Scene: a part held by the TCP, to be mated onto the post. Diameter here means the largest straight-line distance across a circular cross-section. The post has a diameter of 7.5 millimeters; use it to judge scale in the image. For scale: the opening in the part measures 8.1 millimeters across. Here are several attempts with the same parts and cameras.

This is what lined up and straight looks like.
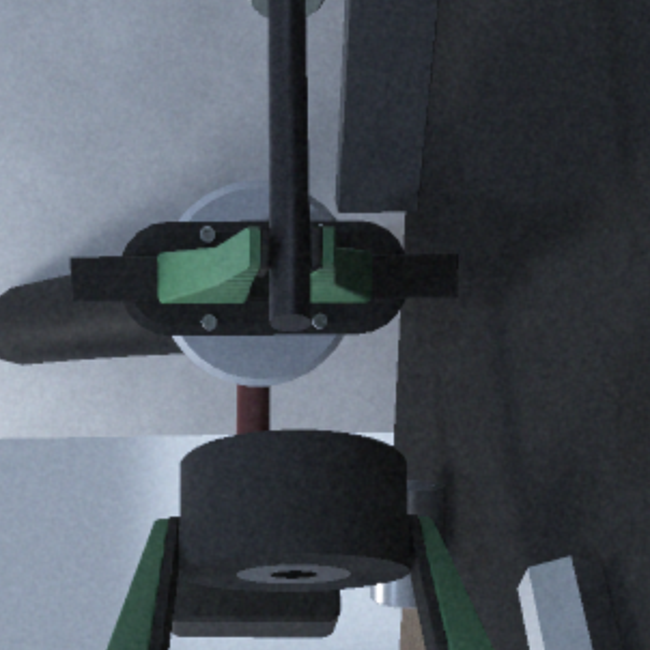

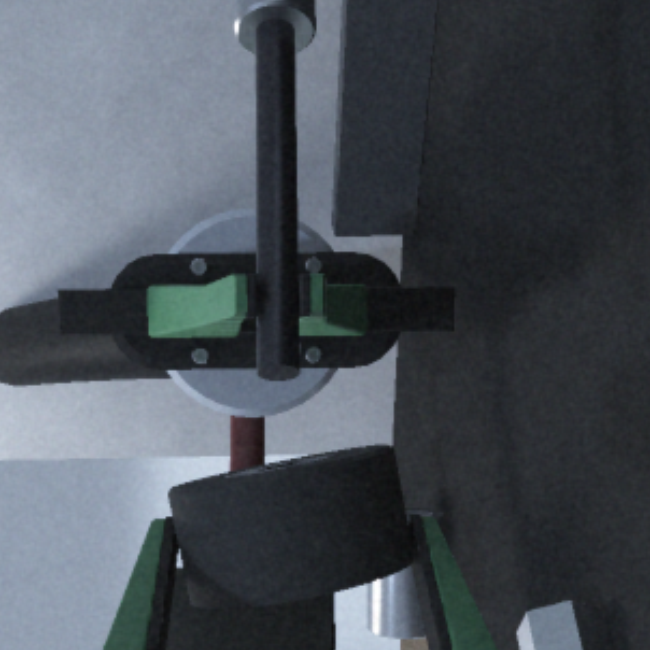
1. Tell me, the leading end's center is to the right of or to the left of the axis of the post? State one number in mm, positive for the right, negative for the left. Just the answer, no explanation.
0.0
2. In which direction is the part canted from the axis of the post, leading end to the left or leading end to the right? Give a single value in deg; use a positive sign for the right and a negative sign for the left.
-11

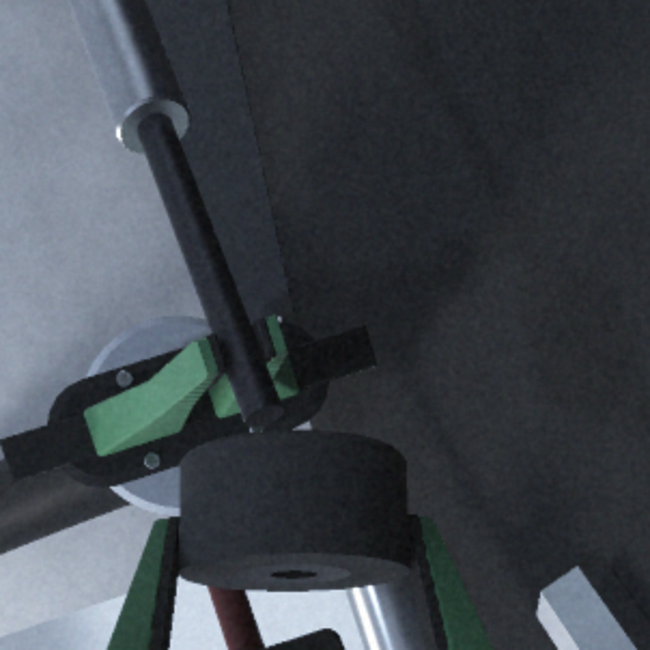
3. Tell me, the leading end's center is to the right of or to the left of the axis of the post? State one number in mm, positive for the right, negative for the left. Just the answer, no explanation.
1.8
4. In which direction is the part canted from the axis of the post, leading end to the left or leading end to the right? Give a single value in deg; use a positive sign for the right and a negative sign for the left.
19

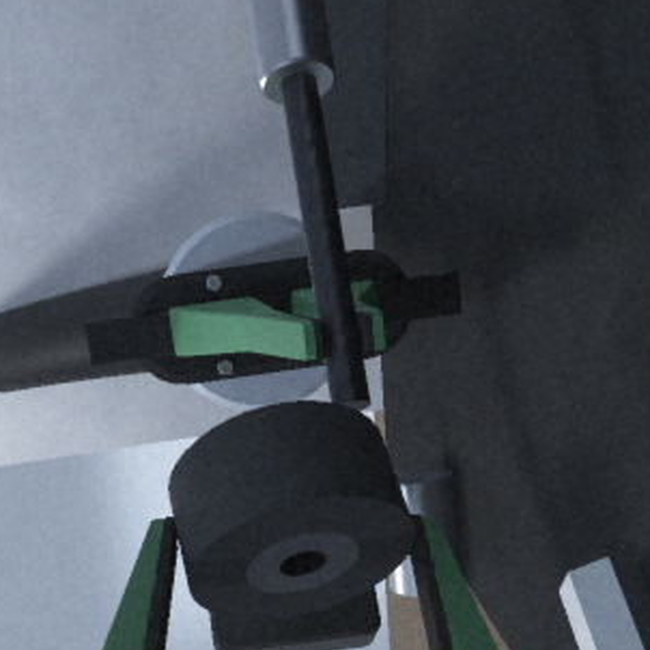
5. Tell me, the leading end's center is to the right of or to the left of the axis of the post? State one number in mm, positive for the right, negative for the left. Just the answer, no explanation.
-15.5
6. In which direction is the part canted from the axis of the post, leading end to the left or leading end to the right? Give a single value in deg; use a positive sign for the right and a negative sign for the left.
-7

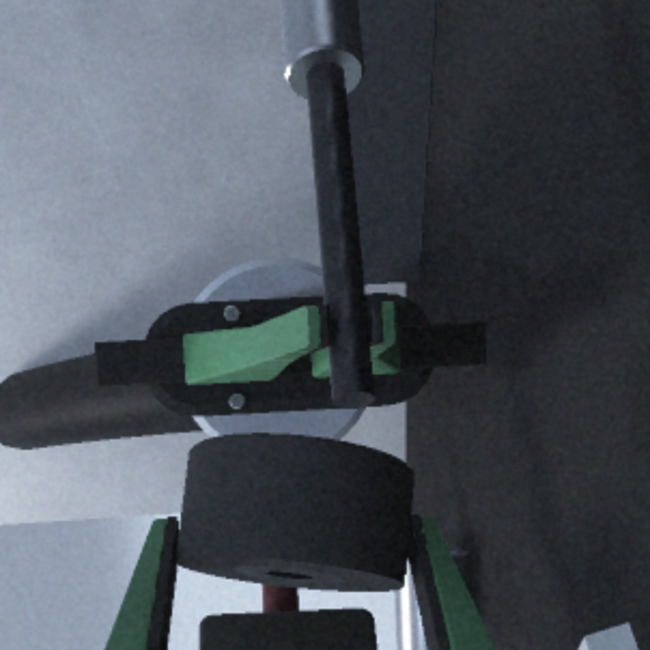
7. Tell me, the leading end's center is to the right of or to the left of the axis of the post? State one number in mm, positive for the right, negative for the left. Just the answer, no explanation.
-9.9
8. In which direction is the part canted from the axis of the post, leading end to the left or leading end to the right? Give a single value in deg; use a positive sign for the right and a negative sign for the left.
10

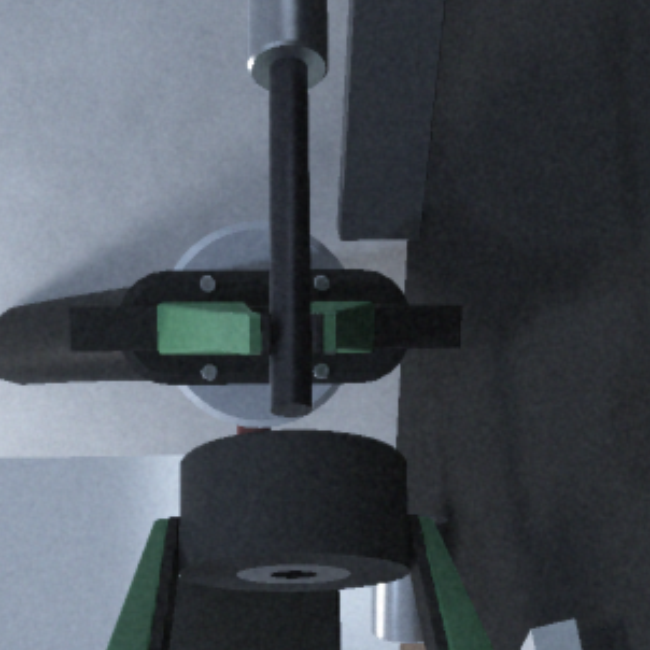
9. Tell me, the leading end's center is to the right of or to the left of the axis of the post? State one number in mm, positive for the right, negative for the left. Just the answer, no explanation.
0.1
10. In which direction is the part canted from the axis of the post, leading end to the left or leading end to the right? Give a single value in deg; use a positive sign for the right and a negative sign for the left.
0

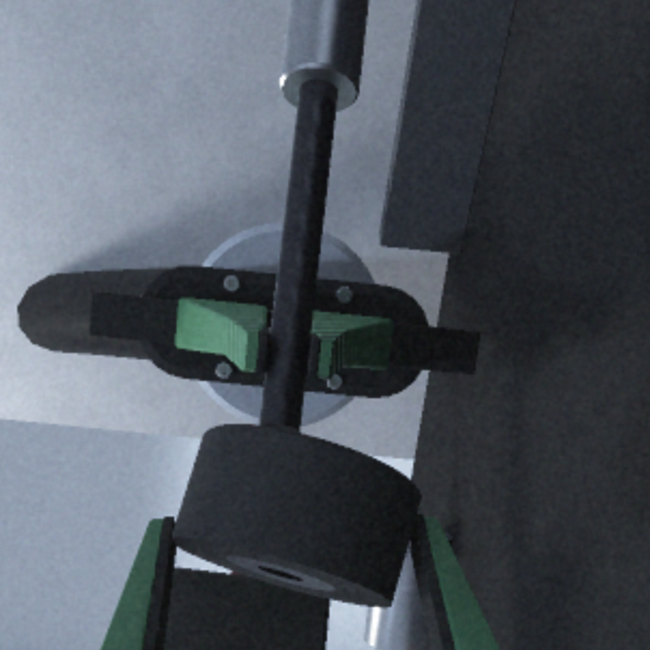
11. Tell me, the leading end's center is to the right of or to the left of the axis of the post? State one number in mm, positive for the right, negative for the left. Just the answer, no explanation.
6.5
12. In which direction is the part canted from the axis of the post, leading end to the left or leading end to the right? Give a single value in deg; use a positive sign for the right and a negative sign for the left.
10

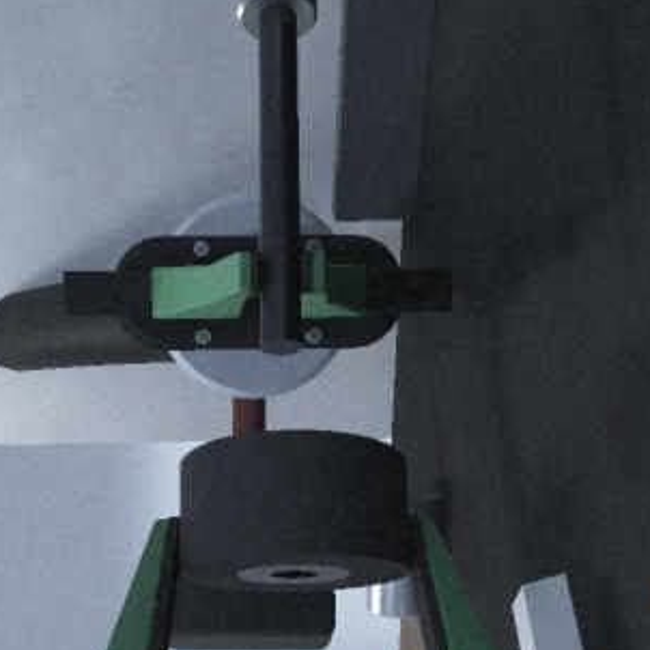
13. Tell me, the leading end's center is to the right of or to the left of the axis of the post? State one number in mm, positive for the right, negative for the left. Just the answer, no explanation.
1.8
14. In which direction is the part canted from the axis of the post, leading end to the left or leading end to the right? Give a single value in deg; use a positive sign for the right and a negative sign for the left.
0
